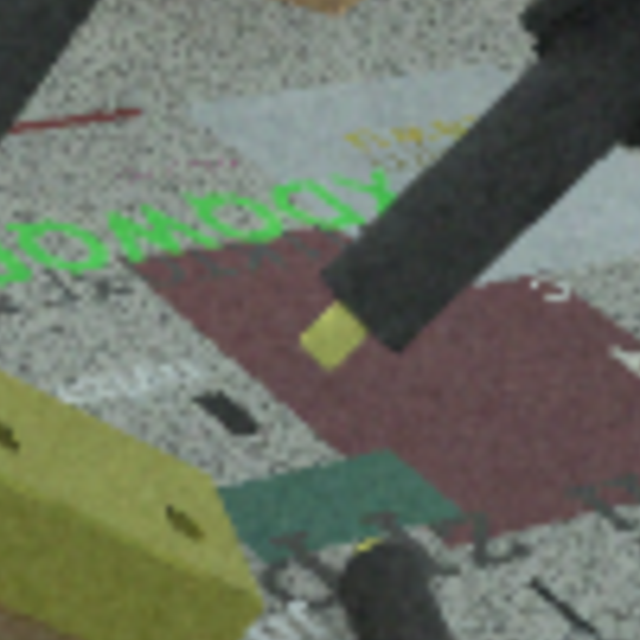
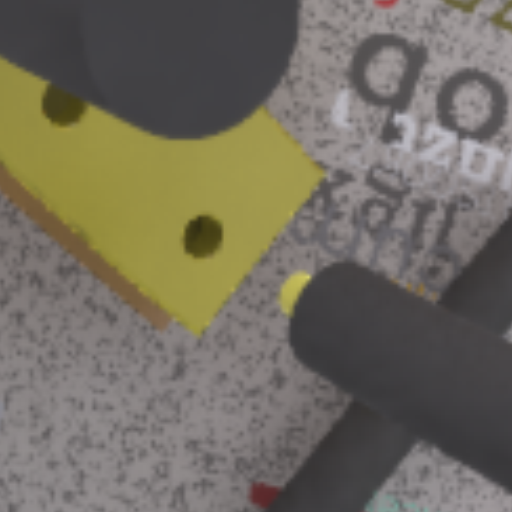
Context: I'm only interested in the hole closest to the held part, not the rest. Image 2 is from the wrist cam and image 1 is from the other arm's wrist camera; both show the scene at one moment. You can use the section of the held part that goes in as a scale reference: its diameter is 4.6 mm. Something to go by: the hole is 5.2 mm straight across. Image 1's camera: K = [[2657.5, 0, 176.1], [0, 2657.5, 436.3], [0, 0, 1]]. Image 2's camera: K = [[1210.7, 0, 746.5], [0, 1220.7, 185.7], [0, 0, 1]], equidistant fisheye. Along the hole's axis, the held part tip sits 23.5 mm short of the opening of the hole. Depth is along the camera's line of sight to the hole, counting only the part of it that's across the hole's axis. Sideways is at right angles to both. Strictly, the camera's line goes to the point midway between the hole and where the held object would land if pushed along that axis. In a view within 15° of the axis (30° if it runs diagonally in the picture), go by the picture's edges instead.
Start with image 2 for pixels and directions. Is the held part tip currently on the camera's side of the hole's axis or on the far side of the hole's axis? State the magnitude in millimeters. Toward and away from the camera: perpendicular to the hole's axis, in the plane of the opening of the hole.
0 mm
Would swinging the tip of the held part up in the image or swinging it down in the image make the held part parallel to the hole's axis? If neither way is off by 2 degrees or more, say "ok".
ok
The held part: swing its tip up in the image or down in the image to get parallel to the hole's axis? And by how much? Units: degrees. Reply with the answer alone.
0 degrees
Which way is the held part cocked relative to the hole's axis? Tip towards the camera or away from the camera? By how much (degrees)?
Towards, 11 degrees
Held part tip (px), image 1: (315, 354)
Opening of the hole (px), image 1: (186, 524)
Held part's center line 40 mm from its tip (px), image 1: (602, 78)
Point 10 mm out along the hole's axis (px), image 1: (240, 453)
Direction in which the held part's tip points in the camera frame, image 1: [-0.70, 0.68, 0.21]
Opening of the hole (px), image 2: (203, 237)
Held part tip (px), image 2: (296, 293)
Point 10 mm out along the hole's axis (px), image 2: (240, 259)
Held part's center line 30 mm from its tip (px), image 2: (507, 414)
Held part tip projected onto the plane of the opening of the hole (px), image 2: (202, 237)
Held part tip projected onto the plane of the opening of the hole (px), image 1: (185, 524)
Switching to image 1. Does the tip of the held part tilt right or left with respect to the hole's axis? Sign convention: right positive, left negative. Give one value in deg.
-8
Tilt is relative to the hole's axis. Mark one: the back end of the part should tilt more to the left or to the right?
left
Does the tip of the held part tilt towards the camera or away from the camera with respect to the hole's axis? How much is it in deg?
Towards, 7 degrees
